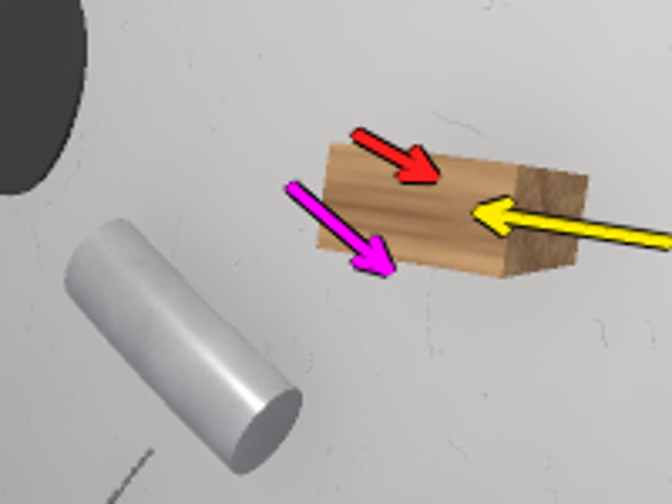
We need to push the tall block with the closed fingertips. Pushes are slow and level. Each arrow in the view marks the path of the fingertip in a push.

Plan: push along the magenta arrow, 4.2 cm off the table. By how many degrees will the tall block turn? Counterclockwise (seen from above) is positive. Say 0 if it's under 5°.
27
